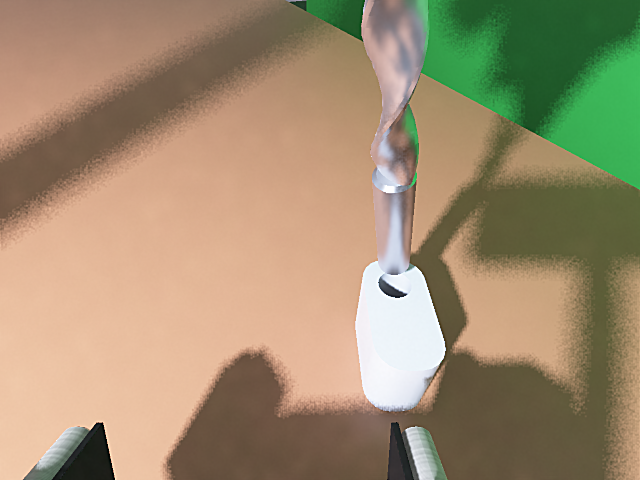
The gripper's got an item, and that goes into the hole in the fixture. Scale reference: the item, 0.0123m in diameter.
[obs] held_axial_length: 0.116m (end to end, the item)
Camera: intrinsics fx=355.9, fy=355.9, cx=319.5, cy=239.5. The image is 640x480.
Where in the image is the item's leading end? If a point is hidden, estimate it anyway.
[393, 262]

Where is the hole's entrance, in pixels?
[394, 284]

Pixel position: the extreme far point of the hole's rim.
[397, 272]

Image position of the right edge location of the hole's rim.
[411, 288]

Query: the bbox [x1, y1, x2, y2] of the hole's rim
[378, 271, 411, 297]

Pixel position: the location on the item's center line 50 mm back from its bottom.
[394, 177]

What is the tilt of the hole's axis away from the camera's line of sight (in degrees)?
40.3°

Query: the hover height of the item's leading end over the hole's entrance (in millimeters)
7.5 mm

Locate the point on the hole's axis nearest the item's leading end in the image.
[398, 272]

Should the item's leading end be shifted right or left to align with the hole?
right

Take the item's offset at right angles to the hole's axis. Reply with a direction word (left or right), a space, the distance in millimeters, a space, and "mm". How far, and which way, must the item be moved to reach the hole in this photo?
right 2.5 mm

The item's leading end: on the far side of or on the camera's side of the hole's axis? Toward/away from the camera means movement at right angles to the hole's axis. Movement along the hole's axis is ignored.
far side

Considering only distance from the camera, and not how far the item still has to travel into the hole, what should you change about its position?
Move it closer to the camera

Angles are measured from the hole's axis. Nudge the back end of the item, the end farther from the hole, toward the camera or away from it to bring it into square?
Away from it

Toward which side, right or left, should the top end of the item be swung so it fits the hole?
right

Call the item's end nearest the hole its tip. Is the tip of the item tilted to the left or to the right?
The tip is tilted to the right.
